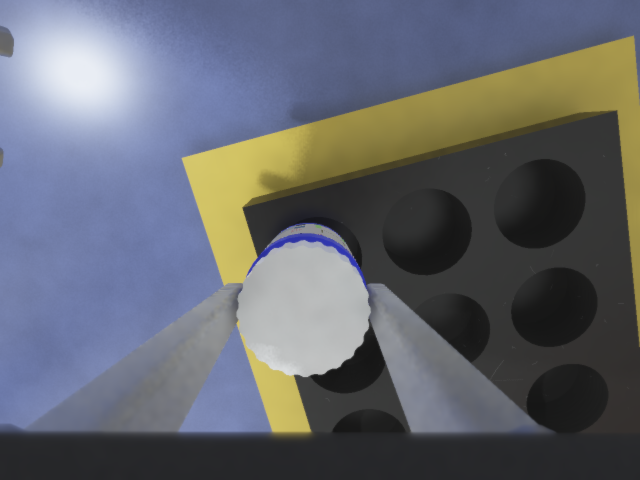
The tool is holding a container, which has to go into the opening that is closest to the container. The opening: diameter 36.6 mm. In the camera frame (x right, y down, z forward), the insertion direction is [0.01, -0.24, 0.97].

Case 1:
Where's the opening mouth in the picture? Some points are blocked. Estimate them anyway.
(318, 259)
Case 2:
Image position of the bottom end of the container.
(308, 266)
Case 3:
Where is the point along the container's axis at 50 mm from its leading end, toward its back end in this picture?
(305, 295)
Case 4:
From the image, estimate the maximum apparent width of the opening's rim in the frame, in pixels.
87 px
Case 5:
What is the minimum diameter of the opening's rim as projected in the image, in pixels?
83 px
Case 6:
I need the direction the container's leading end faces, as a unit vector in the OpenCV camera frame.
[-0.01, -0.11, 0.99]
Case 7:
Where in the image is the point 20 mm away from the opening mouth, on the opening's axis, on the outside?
(317, 275)
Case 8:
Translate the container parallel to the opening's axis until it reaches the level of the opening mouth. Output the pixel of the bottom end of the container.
(309, 260)
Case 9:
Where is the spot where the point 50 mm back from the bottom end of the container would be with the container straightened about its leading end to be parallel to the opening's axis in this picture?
(302, 318)
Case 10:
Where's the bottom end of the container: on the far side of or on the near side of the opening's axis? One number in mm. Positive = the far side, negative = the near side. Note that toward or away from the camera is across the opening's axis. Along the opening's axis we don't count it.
0.3
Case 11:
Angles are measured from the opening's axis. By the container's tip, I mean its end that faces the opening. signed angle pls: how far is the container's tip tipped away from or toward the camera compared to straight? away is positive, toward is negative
+8°
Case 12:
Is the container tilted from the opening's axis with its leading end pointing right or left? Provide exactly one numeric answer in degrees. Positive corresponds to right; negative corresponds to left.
0
